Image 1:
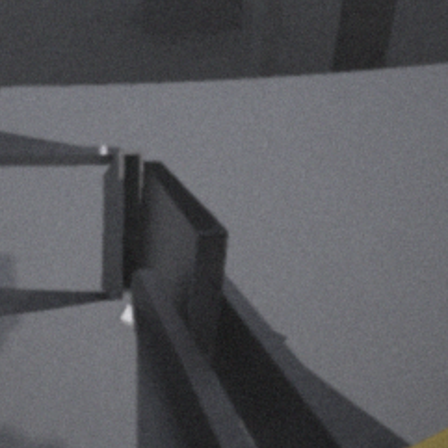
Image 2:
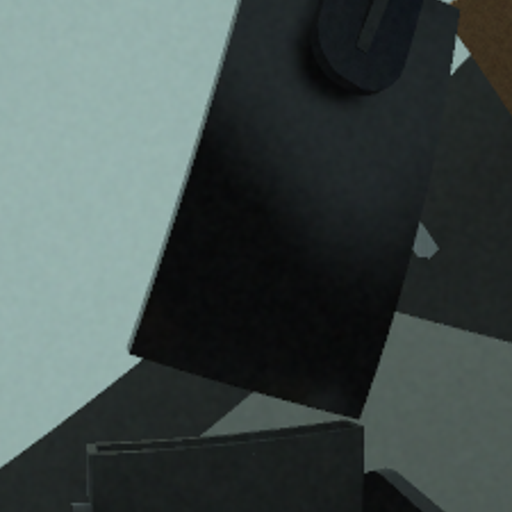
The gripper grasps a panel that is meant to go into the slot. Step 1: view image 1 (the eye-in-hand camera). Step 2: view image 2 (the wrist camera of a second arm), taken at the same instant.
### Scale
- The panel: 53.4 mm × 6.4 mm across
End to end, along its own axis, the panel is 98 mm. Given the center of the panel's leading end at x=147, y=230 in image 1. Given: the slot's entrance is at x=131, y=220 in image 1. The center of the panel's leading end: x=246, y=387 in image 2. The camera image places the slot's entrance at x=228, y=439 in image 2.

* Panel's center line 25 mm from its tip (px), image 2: x=284, y=275
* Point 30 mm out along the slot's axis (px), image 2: x=224, y=295

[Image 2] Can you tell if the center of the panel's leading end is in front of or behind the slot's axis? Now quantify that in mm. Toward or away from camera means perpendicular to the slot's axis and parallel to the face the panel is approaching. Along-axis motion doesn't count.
Behind, 5.4 mm

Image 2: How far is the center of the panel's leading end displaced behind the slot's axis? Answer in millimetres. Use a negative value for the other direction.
+5.4
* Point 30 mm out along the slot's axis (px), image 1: x=147, y=210

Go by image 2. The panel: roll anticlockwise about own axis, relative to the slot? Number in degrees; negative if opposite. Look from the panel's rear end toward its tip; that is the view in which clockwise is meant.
-1
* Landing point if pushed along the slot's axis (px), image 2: x=246, y=432
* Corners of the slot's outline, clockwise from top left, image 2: x=95, y=444, x=341, y=421, x=355, y=426, x=97, y=452
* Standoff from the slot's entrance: 9.9 mm

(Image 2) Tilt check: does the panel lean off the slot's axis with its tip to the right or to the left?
Left

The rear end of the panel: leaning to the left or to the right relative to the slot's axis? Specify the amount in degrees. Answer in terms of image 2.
Right, 21°
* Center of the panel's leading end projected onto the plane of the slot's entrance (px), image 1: x=142, y=233
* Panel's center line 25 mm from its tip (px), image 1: x=155, y=250

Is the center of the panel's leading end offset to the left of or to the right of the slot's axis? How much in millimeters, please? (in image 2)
Right, 3.9 mm

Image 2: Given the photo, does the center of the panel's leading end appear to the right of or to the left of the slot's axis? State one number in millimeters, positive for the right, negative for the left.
+3.9

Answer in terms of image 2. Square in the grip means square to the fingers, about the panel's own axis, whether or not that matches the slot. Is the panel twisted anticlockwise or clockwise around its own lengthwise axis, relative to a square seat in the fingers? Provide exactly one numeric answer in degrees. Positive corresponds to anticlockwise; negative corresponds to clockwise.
-6
